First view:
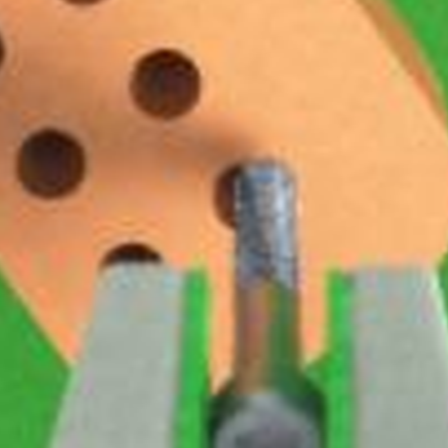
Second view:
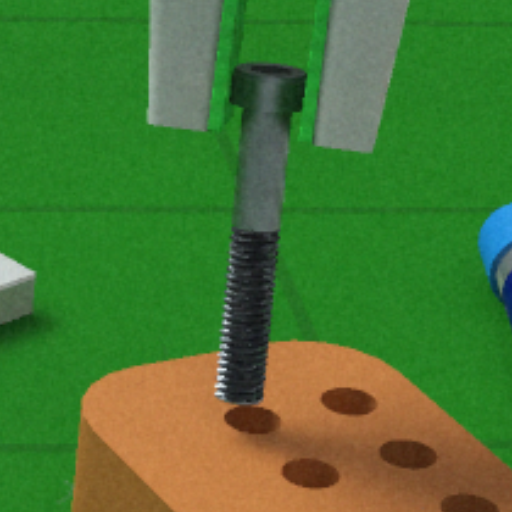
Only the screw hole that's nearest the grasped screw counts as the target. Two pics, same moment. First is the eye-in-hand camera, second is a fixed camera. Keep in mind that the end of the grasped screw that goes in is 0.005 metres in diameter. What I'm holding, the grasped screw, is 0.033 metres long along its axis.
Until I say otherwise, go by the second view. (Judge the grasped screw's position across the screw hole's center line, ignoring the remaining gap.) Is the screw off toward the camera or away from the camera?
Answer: toward the camera
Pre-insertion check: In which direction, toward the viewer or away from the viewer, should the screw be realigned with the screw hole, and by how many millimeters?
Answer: Away from the viewer, 2.1 mm
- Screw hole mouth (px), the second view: (253,419)
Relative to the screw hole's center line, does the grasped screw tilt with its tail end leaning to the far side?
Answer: Yes
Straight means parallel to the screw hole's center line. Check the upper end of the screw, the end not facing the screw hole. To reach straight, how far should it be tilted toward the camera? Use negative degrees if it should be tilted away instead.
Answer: 12°
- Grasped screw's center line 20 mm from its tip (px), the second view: (258,202)
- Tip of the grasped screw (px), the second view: (238,398)
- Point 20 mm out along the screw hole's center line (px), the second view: (273,240)
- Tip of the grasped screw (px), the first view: (266,184)
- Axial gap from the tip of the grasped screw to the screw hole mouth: 3.3 mm
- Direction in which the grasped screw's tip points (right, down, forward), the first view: [-0.02, -0.27, 0.96]
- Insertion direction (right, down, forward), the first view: [0.00, -0.06, 1.00]
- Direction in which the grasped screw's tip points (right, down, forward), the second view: [-0.08, 0.96, 0.26]
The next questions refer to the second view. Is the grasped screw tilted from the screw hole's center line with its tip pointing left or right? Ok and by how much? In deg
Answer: 1 degree right
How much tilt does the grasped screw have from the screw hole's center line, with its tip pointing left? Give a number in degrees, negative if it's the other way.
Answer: -1
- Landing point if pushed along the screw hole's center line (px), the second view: (235,428)
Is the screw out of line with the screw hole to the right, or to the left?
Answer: left
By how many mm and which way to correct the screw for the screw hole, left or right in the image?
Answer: 1.6 mm right
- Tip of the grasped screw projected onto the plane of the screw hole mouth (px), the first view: (267,171)
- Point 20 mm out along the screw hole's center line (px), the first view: (239,287)
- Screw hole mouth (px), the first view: (247,198)
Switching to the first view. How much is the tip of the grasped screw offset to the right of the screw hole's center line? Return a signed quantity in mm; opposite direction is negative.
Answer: 1.4
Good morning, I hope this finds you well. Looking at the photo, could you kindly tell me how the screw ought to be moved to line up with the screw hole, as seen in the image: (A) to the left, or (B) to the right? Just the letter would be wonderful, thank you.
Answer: A
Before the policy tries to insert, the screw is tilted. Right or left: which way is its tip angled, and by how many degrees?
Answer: Left, 2 degrees
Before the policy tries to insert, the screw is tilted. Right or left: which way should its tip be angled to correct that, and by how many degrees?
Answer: Right, 2 degrees
